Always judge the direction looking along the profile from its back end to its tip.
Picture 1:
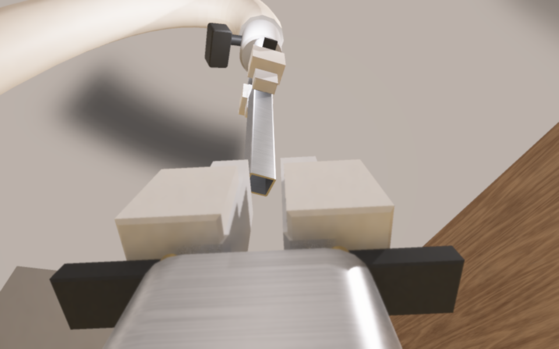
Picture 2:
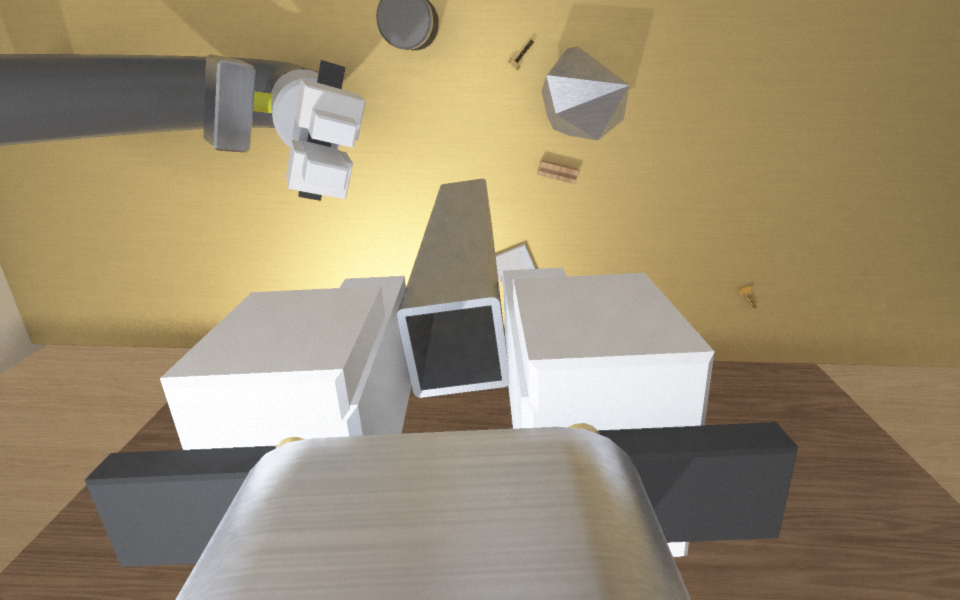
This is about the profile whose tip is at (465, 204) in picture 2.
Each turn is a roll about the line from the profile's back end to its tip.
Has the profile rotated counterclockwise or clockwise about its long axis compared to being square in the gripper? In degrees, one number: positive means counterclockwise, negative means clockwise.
5
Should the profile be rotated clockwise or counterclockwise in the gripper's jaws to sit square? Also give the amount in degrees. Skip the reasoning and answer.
Clockwise, 5 deg
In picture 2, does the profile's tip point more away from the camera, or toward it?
Away
